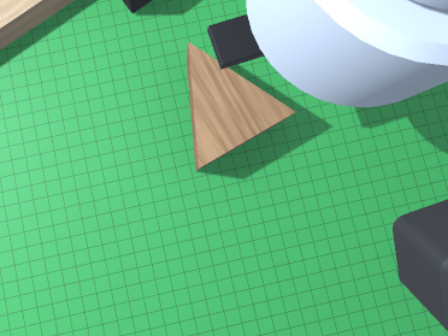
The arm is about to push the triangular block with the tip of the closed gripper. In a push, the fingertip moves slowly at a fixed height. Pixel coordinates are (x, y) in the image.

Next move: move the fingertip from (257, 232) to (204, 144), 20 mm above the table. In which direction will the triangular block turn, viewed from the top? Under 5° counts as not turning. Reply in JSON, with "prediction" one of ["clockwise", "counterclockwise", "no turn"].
{"prediction": "clockwise"}
